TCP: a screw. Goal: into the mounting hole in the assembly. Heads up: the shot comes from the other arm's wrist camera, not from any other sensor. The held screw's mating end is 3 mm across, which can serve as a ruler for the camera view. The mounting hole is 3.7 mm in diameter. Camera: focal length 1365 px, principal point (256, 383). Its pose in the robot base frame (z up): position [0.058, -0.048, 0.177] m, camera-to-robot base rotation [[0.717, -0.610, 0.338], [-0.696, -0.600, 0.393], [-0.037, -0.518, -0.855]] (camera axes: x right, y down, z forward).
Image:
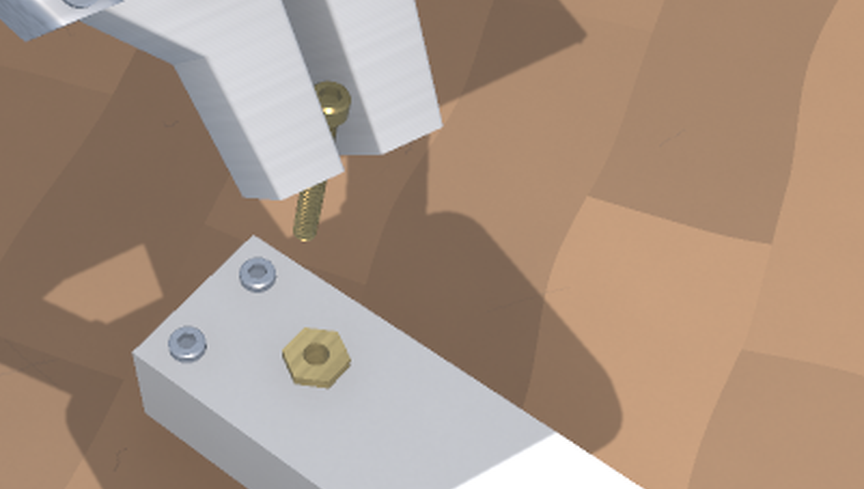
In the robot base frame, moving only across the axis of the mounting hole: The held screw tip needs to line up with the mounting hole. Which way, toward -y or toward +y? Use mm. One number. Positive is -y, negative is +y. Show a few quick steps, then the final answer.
Move to the right ≈ 1.4 mm, along [0.71, -0.71, 0.00]
Move away from the viewer ≈ -1.4 mm, along [0.71, 0.71, 0.00]
y: 1.4 × -0.71 + -1.4 × 0.71 = -2.0 mm
Answer: 2.0
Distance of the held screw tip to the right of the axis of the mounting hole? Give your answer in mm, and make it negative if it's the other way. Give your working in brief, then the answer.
Tip at (304, 232), mounting hole at (316, 354)
Gap along the axis ≈ 25.5 mm
Pushed straight in, it lands at (305, 345)
Its miss has a component of 10.5 px to the left
Scale that way ≈ 7.28 px/mm
Offset = 10.5 / 7.28 = 1.4 mm
Answer: -1.4
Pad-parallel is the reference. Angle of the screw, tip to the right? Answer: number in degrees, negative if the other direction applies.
-5
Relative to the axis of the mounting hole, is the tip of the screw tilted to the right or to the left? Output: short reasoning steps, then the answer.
Tip at (304, 232)
20 mm back along its center line: (325, 119)
If it were straight, that would be at (303, 120)
The difference has a component of 22.6 px to the right
At about 9.15 px/mm, that's 22.6 / 9.15 = 2.5 mm
Its rear end leans asin(2.5 / 20) = 7° that way, so its tip points to the left
Answer: left
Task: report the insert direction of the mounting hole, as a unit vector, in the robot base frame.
[0.00, 0.00, -1.00]
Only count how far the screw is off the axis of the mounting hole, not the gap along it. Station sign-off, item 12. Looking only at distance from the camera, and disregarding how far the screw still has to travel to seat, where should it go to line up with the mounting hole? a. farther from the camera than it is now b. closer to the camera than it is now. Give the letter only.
b
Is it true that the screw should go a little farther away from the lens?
No
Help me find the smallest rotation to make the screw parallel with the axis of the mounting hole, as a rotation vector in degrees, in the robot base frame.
[-4, -6, 0]
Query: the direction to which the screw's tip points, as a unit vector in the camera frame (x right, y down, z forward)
[-0.09, 0.53, 0.85]
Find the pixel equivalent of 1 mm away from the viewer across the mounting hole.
6.2
